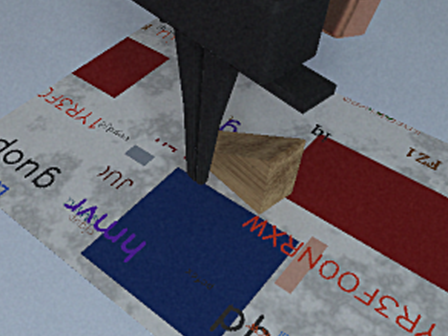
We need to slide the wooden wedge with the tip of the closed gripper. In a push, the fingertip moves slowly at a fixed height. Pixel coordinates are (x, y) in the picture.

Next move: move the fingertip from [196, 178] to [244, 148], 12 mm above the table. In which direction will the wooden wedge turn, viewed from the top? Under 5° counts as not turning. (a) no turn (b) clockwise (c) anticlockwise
b
